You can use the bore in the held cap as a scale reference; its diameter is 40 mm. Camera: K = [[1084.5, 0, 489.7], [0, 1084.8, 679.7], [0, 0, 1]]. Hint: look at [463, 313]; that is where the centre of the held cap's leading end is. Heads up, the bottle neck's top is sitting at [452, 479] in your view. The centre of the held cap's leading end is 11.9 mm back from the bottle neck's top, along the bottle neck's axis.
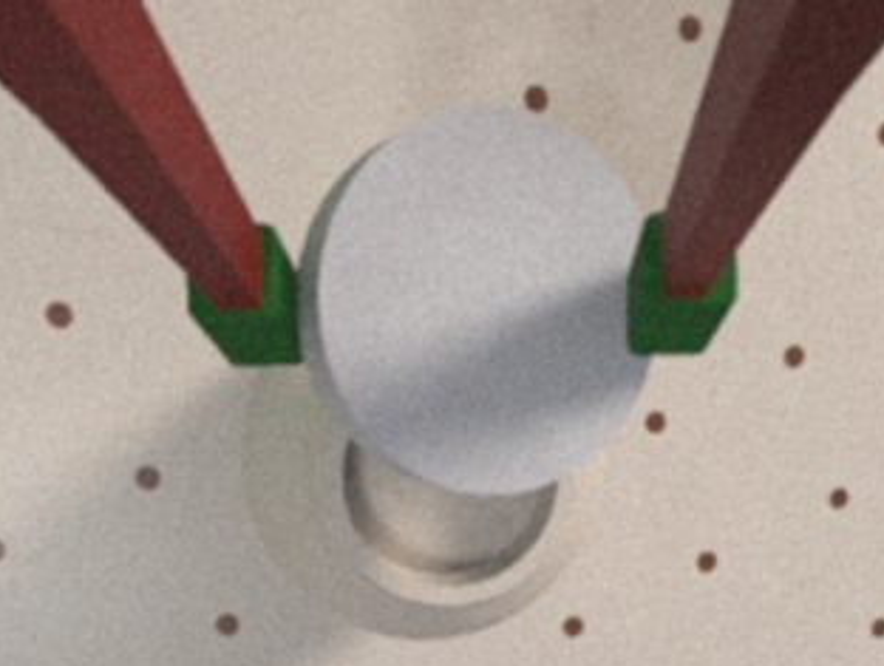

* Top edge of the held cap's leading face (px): [462, 125]
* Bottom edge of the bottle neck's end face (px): [453, 604]
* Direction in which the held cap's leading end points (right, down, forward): [-0.39, -0.26, 0.89]
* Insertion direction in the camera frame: [-0.19, -0.28, 0.94]
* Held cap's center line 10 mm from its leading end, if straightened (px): [476, 310]
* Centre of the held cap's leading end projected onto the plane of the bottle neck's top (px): [449, 317]
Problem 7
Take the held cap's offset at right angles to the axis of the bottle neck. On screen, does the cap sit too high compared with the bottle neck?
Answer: Yes
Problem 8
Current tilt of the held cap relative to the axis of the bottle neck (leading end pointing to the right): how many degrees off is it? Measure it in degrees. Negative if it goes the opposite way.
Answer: -12
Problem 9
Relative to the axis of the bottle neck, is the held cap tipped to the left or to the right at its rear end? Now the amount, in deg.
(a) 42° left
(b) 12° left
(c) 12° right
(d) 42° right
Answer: c
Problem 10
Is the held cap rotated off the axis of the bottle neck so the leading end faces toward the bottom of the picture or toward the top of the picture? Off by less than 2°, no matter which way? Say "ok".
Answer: ok
